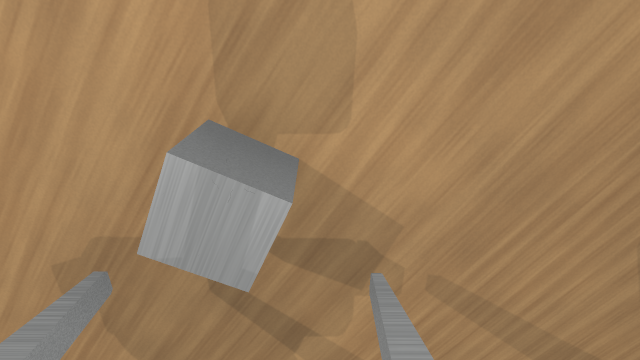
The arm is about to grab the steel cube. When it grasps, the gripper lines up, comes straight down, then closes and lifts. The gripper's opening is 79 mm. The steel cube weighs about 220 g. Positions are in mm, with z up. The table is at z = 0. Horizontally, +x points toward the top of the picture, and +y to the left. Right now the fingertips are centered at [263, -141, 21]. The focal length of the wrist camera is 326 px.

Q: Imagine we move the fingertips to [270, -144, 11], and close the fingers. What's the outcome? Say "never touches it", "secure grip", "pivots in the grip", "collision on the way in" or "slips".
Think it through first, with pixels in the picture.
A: Open fingertips: [132, 240] and [376, 242]
Their height above the table: 11 mm
Way in: clear.
The fingers overlap it by 20 mm from their tips.
They meet a corner or a slope.
That's too steep for friction to hold.
Answer: slips
